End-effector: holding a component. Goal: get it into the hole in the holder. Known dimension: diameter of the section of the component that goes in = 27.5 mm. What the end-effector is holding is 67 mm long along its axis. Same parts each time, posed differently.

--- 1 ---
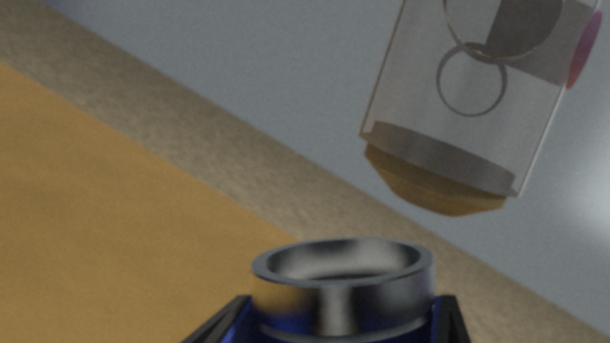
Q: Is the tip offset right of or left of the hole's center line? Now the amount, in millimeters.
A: Right, 16 mm
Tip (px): (426, 202)
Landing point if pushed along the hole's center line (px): (427, 254)
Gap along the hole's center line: 10 mm

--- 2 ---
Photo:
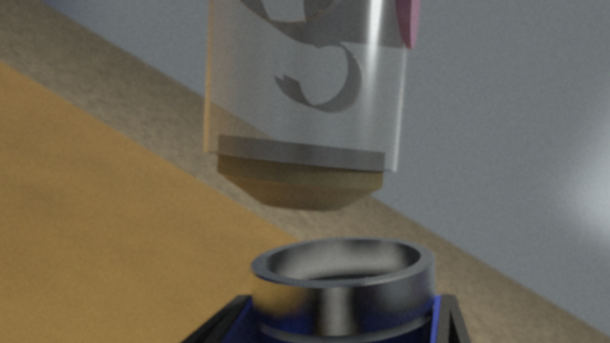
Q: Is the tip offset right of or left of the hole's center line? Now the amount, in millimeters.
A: Left, 7 mm
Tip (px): (301, 206)
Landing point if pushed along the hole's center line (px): (305, 266)
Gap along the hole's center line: 11 mm

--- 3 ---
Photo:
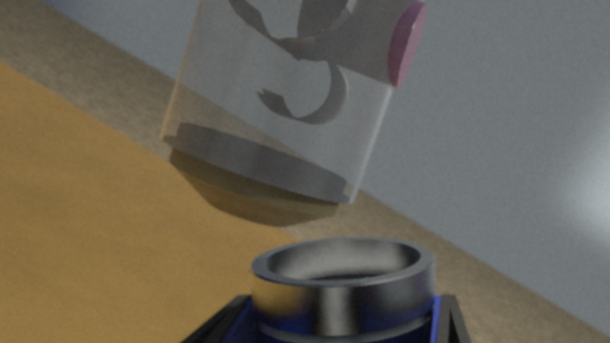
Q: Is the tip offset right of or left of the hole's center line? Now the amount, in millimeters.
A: Left, 16 mm
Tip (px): (248, 213)
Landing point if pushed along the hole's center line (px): (254, 271)
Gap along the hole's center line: 10 mm

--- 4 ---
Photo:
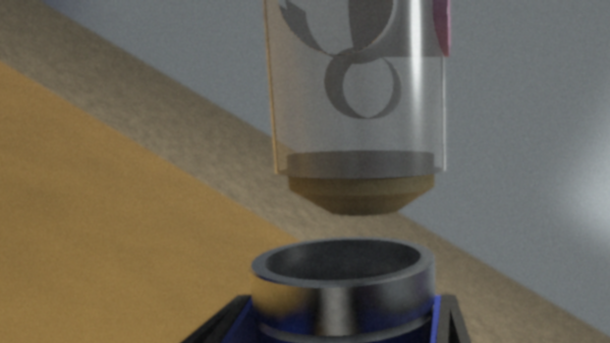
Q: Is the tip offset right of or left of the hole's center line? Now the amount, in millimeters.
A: Right, 4 mm
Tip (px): (364, 210)
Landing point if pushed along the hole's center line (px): (366, 250)
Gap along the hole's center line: 8 mm
